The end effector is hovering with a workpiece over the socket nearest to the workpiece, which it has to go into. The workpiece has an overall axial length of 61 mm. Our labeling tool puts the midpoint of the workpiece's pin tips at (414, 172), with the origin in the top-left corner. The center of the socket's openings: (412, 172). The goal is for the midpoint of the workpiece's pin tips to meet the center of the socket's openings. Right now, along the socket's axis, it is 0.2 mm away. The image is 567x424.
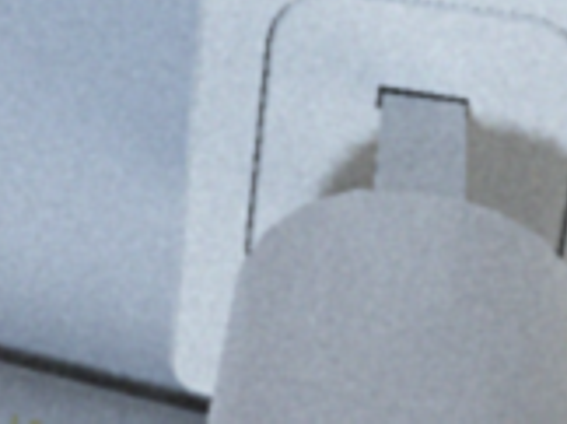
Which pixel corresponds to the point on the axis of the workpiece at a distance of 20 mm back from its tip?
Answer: (405, 371)

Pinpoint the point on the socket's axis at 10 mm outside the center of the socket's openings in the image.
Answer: (408, 264)

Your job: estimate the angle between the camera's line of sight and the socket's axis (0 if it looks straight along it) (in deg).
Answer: 38°

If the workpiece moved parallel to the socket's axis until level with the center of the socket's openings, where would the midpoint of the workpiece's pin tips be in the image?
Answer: (414, 171)

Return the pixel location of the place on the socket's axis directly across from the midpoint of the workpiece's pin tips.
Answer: (412, 174)

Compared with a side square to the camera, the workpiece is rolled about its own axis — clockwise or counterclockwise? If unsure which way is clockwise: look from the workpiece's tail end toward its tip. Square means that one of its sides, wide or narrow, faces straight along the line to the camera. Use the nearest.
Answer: Clockwise

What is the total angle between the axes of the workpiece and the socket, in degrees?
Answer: 0°
